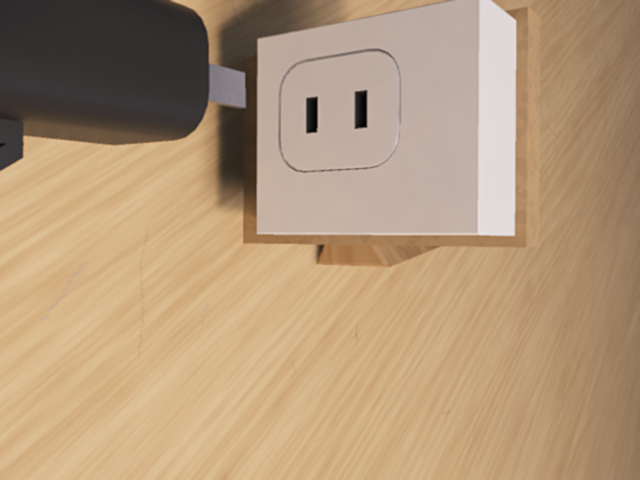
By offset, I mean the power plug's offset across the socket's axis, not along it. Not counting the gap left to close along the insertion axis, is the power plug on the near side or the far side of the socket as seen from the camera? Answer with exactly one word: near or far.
far

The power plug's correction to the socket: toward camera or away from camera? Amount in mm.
Toward camera, 7 mm.

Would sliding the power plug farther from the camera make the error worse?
Yes

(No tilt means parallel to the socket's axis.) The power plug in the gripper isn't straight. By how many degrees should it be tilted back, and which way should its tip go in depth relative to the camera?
2.2°, tip toward the camera

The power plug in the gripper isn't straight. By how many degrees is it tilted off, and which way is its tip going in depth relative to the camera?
2.2°, tip away from the camera

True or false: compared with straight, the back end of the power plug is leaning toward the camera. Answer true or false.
true

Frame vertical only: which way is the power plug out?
Toward the bottom

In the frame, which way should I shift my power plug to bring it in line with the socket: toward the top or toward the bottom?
top
